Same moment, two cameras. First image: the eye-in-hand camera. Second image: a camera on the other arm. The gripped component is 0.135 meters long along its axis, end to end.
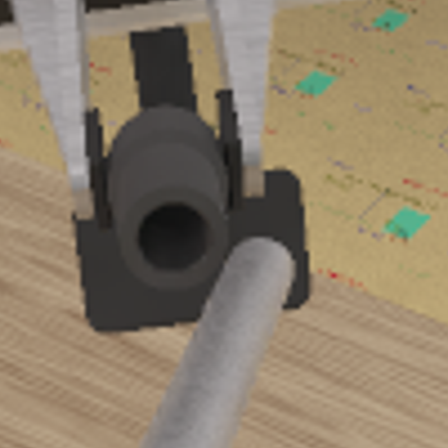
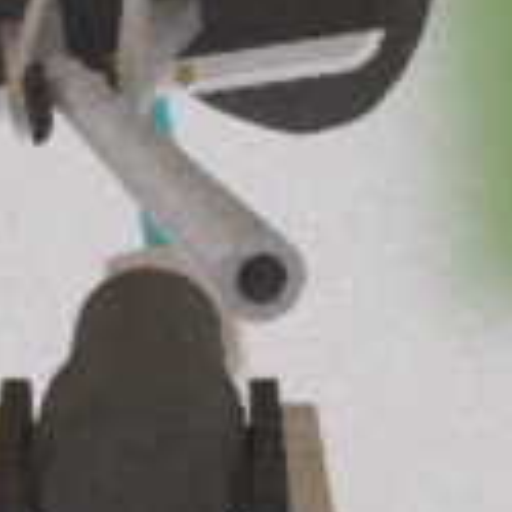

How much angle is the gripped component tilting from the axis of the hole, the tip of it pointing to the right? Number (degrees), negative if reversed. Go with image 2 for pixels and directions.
+13

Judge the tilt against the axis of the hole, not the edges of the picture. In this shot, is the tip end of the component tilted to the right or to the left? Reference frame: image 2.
It's tilted to the right.

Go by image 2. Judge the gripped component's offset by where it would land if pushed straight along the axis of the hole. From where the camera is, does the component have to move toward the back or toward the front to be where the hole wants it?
back

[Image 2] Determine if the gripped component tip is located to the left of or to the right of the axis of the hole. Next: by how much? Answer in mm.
11.3 mm right

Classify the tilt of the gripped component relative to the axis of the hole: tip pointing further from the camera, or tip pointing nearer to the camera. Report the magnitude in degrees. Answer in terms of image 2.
3° nearer

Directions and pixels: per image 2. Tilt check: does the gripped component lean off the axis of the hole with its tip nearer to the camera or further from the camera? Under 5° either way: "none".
none
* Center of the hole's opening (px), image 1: (173, 238)
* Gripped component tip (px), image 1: (260, 270)
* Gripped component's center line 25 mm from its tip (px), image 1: (230, 341)
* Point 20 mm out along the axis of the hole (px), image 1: (181, 297)
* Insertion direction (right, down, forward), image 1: [0.01, -0.55, 0.83]
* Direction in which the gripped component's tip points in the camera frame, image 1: [0.24, -0.52, 0.82]
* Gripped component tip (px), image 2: (261, 278)
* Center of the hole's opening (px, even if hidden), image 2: (148, 336)
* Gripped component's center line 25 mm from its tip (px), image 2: (201, 218)
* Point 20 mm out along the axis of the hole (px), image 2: (153, 268)
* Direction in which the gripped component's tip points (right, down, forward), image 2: [0.23, 0.27, -0.93]
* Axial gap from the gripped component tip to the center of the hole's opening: 1.2 mm
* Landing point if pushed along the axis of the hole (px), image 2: (262, 283)
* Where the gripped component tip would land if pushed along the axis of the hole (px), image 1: (259, 266)
